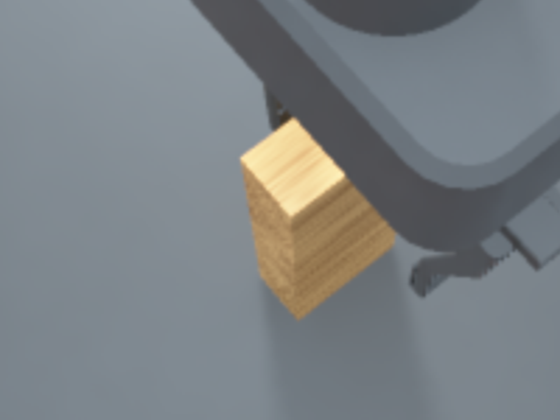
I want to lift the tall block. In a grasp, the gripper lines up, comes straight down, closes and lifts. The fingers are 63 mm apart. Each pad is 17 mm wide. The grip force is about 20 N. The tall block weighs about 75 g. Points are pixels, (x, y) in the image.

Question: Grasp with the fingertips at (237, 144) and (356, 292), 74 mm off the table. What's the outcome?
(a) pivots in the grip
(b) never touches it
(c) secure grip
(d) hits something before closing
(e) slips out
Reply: c
